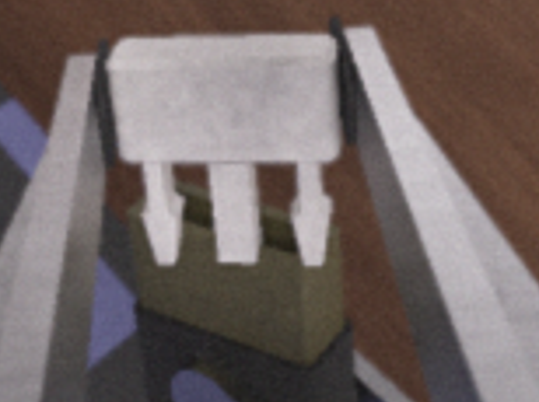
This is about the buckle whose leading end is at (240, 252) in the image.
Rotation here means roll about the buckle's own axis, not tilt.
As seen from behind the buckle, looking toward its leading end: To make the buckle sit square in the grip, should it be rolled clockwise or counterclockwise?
Counterclockwise
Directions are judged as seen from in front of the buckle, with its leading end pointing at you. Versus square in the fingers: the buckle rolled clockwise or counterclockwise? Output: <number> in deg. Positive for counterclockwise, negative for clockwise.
11
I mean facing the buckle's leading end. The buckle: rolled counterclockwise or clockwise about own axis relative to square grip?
Counterclockwise
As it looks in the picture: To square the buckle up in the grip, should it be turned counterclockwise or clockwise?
Counterclockwise
